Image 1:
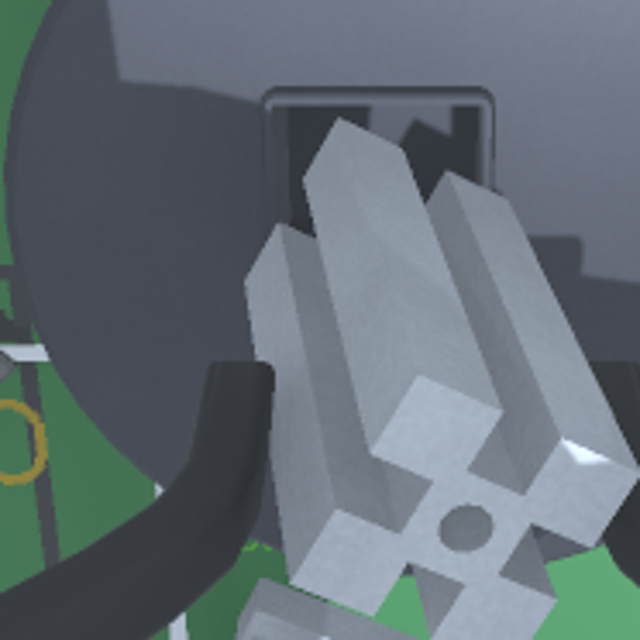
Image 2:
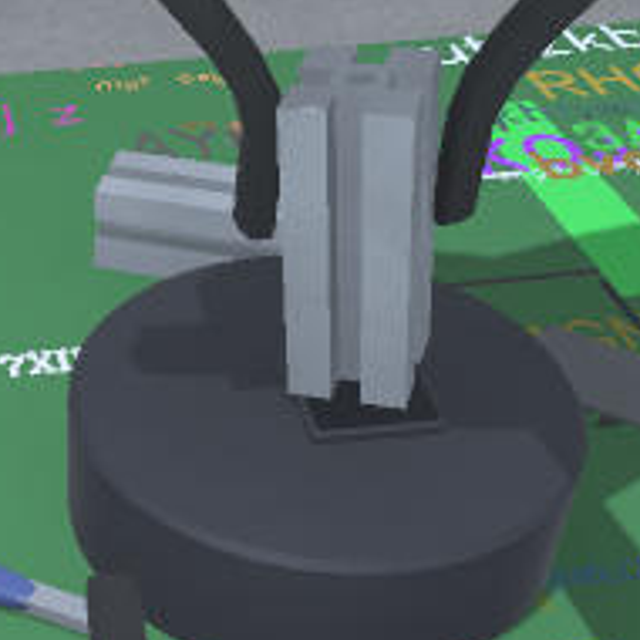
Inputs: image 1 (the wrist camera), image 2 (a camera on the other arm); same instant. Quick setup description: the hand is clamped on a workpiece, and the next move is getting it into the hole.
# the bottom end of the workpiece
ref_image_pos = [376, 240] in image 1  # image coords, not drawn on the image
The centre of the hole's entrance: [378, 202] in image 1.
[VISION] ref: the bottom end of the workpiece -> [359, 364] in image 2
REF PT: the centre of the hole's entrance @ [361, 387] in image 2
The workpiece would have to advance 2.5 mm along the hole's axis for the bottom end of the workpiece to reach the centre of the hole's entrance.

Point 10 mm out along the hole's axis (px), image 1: [376, 242]
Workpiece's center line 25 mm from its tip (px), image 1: [410, 350]
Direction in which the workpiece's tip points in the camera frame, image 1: [-0.15, -0.40, 0.91]
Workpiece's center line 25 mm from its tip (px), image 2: [359, 246]
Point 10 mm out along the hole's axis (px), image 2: [370, 340]
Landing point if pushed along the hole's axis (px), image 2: [357, 376]
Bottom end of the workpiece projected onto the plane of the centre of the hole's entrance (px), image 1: [376, 230]
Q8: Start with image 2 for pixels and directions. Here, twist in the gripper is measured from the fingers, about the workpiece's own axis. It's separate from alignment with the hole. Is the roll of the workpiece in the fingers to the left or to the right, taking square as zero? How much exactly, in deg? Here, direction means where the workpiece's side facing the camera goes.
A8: 29.9° left
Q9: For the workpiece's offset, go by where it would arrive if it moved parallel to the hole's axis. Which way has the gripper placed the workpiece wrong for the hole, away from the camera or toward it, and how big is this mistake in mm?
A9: Away from the camera, 3 mm.
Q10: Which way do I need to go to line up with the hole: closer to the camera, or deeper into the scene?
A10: Closer to the camera.
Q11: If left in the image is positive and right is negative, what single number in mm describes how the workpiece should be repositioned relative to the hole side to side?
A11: -1 mm
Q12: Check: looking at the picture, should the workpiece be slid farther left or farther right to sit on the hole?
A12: Farther right
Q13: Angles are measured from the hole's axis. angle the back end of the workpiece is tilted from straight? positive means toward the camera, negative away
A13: +3.8°
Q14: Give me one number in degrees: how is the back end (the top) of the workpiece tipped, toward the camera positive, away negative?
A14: +3.8°
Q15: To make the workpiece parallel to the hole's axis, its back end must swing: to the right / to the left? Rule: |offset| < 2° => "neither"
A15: Right
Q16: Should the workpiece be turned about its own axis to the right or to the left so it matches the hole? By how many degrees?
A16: 30.0° right
